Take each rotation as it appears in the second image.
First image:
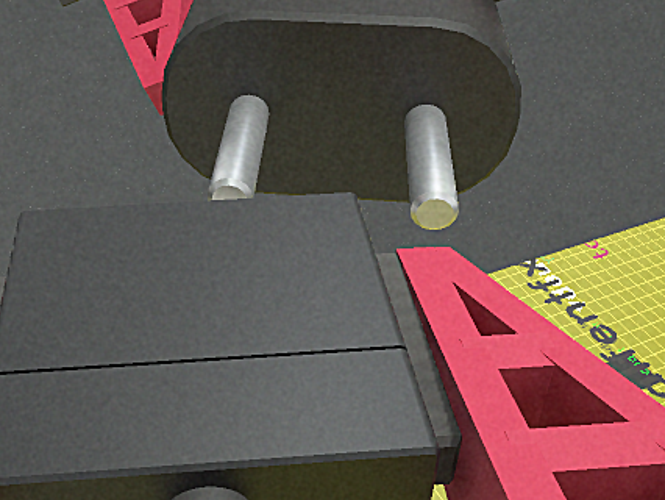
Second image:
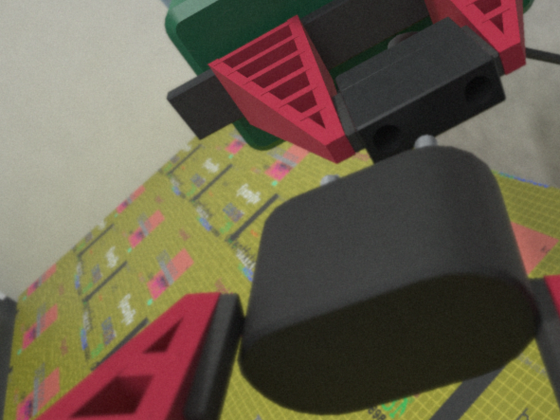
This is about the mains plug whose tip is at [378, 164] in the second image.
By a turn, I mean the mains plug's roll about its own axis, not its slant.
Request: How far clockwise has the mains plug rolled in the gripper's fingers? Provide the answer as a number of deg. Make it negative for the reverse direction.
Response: -23
